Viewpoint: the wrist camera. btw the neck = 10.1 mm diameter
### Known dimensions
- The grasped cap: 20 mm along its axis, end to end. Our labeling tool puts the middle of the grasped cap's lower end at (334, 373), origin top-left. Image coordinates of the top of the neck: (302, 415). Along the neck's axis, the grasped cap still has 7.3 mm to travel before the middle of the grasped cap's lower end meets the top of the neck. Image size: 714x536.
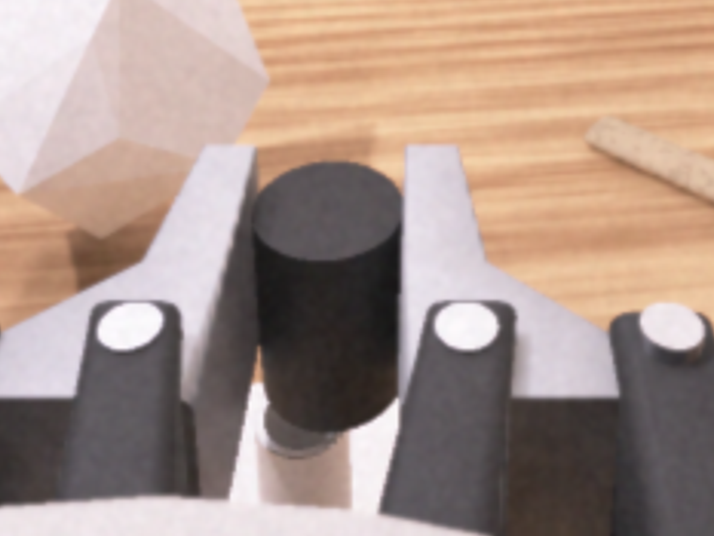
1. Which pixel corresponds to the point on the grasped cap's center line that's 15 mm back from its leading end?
(329, 251)
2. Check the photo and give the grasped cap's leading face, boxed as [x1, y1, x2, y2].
[262, 319, 405, 435]
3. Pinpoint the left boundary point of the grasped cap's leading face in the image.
(262, 381)
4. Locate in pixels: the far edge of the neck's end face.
(301, 377)
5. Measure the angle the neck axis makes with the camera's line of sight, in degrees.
44
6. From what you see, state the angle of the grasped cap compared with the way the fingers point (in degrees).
89
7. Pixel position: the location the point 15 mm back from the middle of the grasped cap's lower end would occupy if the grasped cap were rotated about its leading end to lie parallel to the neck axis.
(330, 250)
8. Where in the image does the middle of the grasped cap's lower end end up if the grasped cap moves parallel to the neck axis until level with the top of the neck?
(336, 430)
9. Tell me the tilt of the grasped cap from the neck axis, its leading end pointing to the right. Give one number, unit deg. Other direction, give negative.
0
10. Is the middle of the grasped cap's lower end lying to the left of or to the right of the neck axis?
Right
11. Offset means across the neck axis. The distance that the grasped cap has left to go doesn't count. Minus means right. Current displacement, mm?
-3 mm
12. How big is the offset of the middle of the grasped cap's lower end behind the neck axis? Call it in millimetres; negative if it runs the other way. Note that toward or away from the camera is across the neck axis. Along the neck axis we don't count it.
-2
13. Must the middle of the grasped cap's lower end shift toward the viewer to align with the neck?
No
